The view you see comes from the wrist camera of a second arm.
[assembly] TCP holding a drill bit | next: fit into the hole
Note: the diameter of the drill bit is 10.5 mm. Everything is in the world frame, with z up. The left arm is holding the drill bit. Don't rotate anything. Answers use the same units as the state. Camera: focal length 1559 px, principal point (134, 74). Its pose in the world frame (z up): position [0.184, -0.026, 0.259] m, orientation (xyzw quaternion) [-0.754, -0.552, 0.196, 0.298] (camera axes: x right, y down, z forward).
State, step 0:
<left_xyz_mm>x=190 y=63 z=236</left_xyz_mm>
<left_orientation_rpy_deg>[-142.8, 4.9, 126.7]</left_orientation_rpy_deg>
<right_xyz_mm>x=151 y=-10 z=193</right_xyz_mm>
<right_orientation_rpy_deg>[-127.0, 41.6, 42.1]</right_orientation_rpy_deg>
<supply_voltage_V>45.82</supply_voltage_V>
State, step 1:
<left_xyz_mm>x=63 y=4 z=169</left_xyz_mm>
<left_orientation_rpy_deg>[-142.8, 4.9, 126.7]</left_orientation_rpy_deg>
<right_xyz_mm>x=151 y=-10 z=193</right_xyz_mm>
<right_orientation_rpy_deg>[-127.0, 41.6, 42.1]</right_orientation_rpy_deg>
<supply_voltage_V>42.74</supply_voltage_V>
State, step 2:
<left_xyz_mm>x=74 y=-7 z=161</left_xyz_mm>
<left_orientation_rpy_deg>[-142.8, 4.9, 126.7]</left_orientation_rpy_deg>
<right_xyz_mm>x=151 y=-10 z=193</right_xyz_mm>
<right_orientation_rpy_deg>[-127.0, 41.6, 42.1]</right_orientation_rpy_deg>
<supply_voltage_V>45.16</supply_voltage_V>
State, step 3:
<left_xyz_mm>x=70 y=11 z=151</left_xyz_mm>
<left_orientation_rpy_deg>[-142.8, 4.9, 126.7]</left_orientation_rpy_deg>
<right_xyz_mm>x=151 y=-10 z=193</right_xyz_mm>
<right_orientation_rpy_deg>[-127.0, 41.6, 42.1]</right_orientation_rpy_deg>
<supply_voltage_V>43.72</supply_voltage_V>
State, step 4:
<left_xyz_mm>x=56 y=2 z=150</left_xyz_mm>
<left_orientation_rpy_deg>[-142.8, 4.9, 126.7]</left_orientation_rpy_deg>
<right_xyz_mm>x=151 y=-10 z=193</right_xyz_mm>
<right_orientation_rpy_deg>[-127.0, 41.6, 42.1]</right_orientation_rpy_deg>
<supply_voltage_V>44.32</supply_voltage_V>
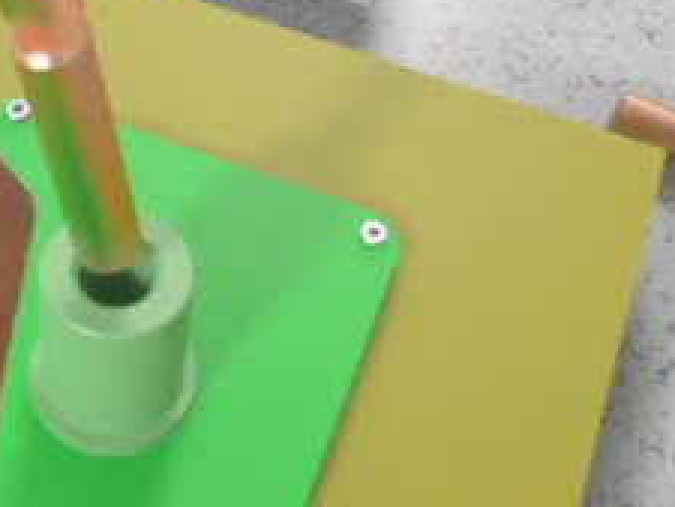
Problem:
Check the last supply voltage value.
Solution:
44.32 V
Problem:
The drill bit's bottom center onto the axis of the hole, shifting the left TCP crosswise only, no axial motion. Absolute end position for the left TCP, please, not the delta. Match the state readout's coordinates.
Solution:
x=57 y=3 z=150
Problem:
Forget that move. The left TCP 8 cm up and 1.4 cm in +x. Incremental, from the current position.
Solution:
x=14 y=0 z=80
